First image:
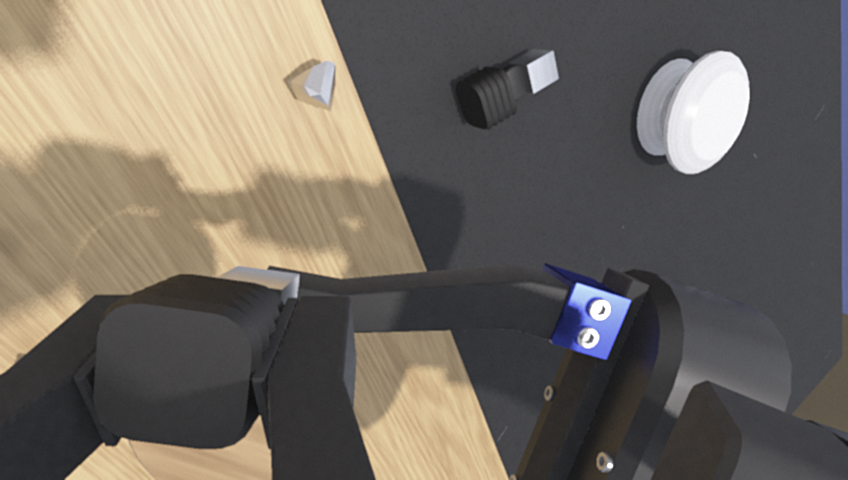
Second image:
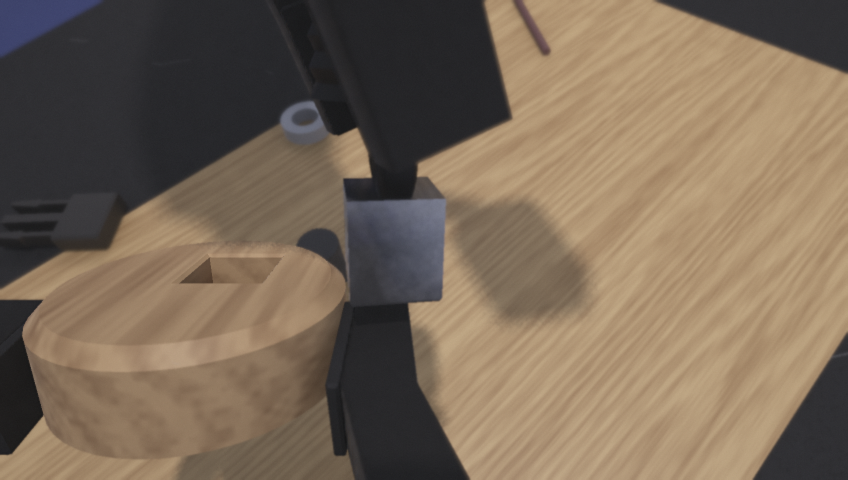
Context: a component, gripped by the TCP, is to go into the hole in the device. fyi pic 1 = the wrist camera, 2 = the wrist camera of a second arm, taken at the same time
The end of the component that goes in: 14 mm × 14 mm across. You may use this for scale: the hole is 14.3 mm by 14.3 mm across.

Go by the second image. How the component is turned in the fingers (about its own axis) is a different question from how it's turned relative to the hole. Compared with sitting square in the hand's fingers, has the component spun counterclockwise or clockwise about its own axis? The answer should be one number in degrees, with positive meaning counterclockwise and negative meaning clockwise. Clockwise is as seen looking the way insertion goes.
-8.3
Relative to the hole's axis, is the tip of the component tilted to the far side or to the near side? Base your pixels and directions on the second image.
far side
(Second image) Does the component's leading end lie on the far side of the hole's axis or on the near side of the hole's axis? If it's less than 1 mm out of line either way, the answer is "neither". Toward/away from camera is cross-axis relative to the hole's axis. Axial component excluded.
near side
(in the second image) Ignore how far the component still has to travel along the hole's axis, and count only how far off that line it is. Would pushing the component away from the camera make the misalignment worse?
No
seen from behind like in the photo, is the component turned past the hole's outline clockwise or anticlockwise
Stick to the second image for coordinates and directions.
anticlockwise
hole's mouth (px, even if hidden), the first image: [194, 397]
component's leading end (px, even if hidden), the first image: [266, 298]
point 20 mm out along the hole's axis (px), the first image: [147, 440]
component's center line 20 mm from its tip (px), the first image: [237, 323]
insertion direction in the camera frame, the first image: [0.03, -0.15, 0.99]
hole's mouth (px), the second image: [232, 267]
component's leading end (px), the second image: [391, 285]
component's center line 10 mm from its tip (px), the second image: [391, 227]
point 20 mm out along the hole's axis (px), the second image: [219, 157]
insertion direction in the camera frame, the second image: [0.00, 0.95, 0.32]
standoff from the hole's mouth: 1 mm
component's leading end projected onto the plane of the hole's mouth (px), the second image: [391, 288]
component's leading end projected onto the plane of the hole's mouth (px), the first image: [267, 298]
